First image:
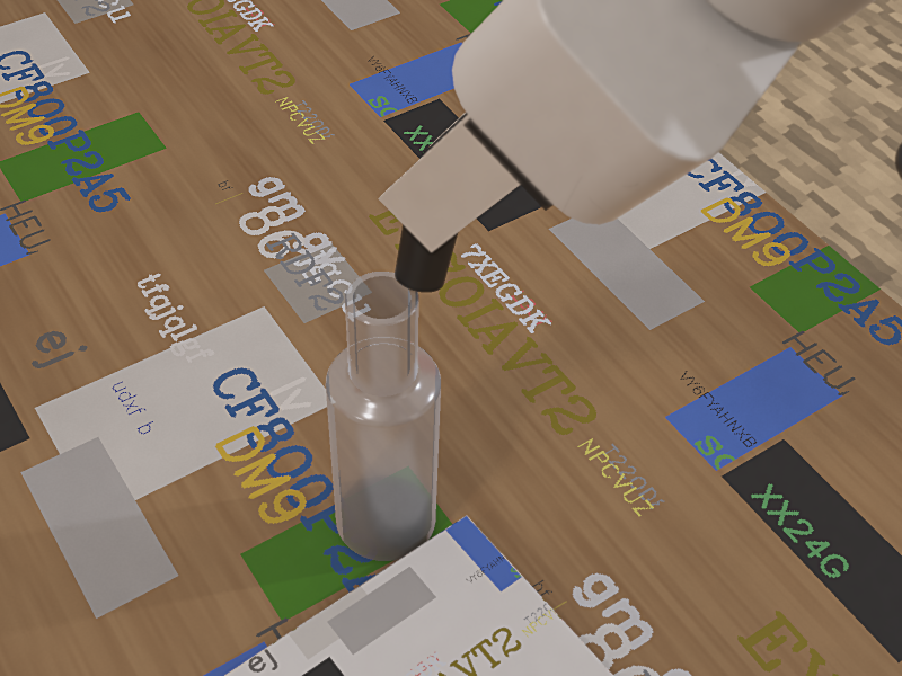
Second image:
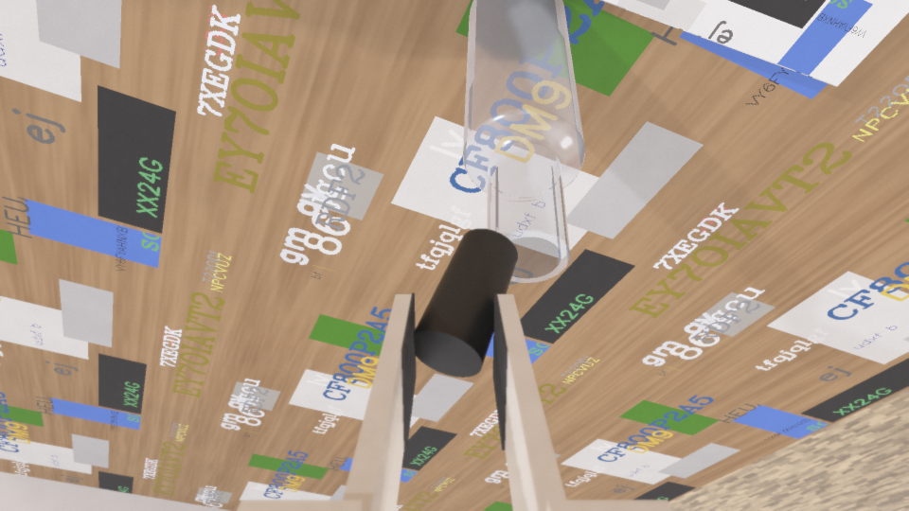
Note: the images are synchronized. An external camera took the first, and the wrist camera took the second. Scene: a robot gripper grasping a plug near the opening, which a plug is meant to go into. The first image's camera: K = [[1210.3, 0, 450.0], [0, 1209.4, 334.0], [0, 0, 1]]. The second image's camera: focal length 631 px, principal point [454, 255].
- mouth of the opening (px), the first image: [381, 297]
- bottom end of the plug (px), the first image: [419, 277]
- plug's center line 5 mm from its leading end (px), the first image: [422, 263]
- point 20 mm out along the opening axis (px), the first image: [381, 249]
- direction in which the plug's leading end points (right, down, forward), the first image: [-0.20, 0.80, 0.57]
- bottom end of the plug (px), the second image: [489, 249]
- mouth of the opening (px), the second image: [528, 258]
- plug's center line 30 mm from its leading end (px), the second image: [449, 345]
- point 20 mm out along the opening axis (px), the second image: [531, 321]
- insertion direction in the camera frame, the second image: [0.04, -0.76, 0.65]
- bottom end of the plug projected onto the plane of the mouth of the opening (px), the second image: [489, 241]
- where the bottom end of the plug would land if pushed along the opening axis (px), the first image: [419, 284]

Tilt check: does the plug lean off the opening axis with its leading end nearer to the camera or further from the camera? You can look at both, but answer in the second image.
further

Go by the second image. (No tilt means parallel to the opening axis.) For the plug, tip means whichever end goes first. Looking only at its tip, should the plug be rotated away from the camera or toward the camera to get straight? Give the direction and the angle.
Toward the camera, 2.0°

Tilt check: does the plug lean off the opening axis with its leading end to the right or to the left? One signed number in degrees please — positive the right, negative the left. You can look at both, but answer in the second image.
17.0

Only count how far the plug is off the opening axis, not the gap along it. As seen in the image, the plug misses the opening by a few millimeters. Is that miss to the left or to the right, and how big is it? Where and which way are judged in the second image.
To the left, 10 mm

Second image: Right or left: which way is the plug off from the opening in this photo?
It's off to the left.

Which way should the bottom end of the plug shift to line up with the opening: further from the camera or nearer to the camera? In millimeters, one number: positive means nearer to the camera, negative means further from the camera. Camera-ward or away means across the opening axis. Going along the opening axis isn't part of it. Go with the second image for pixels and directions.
-7

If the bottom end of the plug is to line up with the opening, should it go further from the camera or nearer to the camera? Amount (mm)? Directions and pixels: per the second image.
further, 7 mm
